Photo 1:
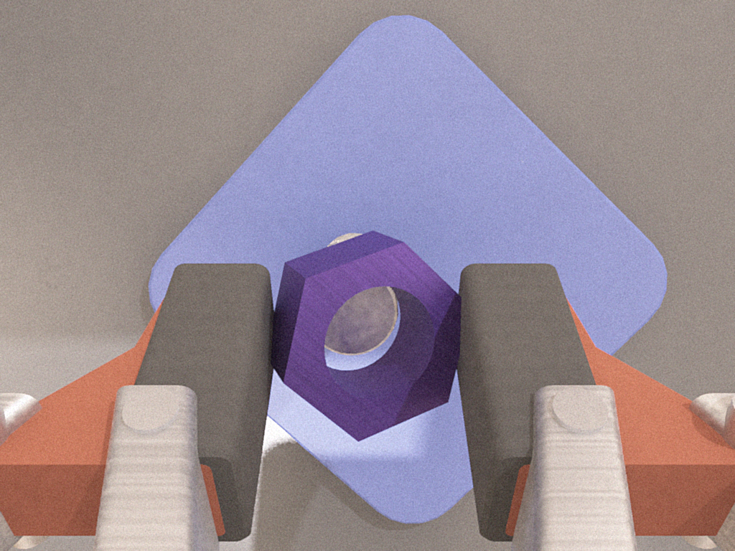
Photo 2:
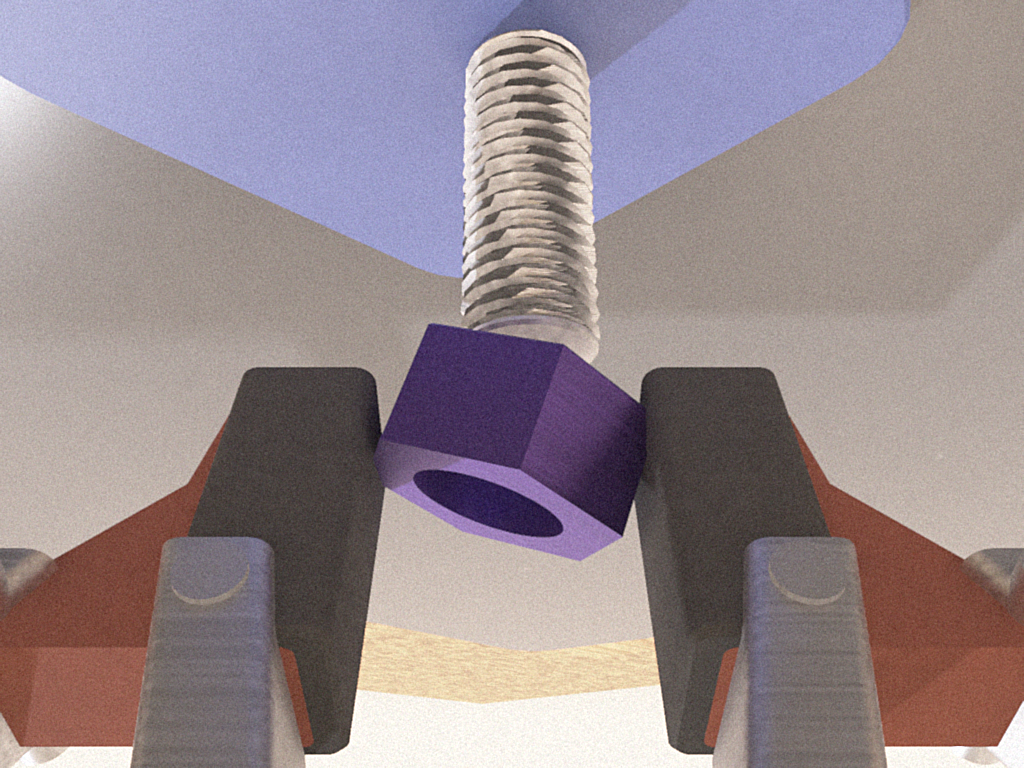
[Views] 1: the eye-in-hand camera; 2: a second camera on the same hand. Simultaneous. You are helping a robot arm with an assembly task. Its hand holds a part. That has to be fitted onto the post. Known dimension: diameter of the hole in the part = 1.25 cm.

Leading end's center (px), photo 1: [351, 320]
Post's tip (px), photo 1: [351, 312]
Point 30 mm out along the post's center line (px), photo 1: [344, 401]
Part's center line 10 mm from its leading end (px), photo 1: [380, 343]
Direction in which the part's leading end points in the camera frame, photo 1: [-0.32, -0.18, 0.93]
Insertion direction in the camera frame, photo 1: [0.00, -0.19, 0.98]
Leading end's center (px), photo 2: [528, 391]
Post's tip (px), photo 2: [529, 354]
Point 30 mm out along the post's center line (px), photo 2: [533, 734]
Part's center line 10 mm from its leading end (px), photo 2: [488, 502]
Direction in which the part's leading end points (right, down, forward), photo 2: [0.32, -0.86, 0.39]
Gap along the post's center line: 3.5 mm
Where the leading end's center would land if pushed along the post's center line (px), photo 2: [528, 353]
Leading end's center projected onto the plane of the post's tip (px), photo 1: [352, 313]
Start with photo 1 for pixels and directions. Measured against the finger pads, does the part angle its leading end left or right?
Left
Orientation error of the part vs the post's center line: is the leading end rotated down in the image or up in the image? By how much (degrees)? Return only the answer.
0 deg
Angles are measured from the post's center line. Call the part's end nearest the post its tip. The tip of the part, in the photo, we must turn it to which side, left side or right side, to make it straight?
right
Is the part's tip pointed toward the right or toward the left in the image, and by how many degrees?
Toward the left, 19°
